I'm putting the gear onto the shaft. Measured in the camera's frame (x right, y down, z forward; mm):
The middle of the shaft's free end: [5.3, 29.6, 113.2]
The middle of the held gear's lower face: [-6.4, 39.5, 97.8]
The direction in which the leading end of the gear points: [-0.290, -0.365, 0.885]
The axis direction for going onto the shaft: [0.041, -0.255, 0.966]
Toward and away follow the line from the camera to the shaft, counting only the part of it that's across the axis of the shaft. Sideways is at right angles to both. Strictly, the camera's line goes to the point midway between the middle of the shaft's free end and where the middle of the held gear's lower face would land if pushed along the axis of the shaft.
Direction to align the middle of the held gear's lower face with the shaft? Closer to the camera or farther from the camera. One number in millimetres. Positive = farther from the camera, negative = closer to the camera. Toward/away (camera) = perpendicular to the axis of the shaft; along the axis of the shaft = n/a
-6
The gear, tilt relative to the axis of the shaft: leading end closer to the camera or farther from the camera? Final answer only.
closer
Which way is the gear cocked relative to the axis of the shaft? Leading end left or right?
left
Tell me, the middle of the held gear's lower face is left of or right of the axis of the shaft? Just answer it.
left
